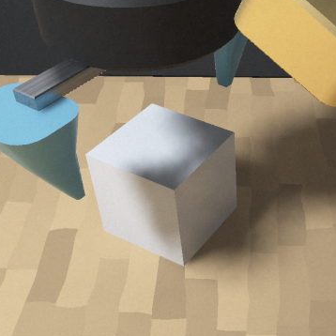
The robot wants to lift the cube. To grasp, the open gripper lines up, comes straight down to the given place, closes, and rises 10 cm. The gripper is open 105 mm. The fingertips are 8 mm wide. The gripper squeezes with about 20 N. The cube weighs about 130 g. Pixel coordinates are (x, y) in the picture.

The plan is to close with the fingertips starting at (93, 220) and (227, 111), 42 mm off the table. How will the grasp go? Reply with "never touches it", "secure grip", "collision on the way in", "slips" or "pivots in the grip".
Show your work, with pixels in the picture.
Way in: clear.
The fingers overlap it by 10 mm from their tips.
Width at the pads: 51 mm
Once gripped, the pads press on it head-on.
Weight: about 130 g
Center of mass: (167, 182), 2 mm horizontally from the middle of where it's gripped
The pads can hold that.
Answer: secure grip
